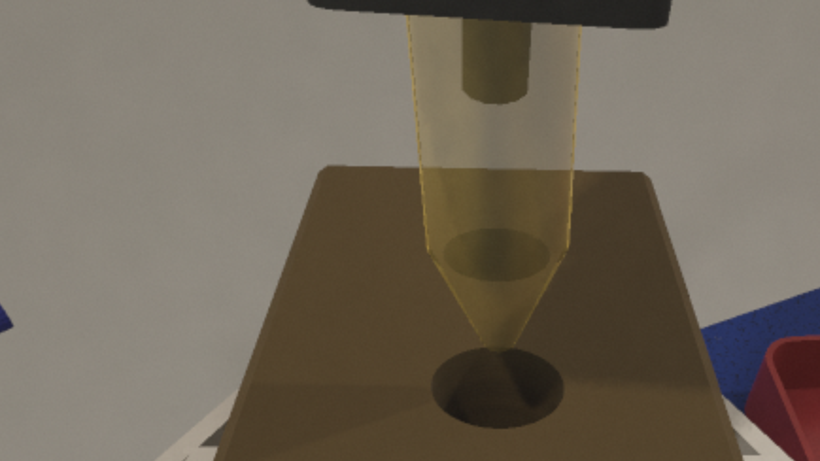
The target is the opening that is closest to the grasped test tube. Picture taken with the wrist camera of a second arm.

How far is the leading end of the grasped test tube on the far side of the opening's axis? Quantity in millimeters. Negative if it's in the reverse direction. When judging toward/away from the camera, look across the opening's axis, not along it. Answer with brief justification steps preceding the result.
Tip at (499, 341), opening at (497, 385)
Gap along the axis ≈ 5.0 mm
Pushed straight in, it lands at (497, 385)
Its miss has a component of 0.2 px nearer to the camera
Scale that way ≈ 6.37 px/mm
Offset = 0.2 / 6.37 = 0.0 mm
Answer: 0.0
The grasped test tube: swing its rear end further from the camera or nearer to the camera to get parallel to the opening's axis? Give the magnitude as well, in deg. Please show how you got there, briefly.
If it were straight, the grasped test tube would be seen about 56° from end-on
It's seen about 52° from end-on
Its rear end leans 56 - 52 = 4° nearer to the camera, so its tip points further from the camera
Answer: Further, 4 deg
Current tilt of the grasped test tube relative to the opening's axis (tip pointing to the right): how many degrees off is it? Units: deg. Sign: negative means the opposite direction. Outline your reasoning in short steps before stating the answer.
Tip at (499, 341)
20 mm back along its center line: (495, 125)
If it were straight, that would be at (506, 117)
The difference has a component of 10.1 px to the left
At about 13.53 px/mm, that's 10.1 / 13.53 = 0.7 mm
Its rear end leans asin(0.7 / 20) = 2° that way, so its tip points to the right
Answer: 2
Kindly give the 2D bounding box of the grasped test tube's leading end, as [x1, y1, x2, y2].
[483, 331, 515, 351]
